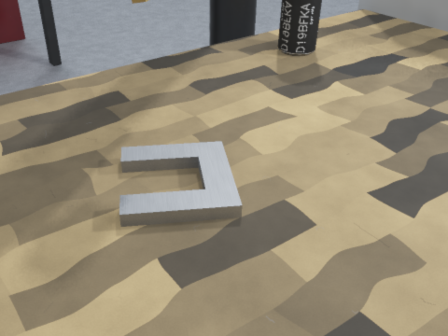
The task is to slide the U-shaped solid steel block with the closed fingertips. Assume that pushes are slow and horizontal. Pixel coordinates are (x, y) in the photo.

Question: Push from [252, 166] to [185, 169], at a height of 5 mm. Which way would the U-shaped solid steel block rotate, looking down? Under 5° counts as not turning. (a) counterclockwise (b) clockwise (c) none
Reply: a
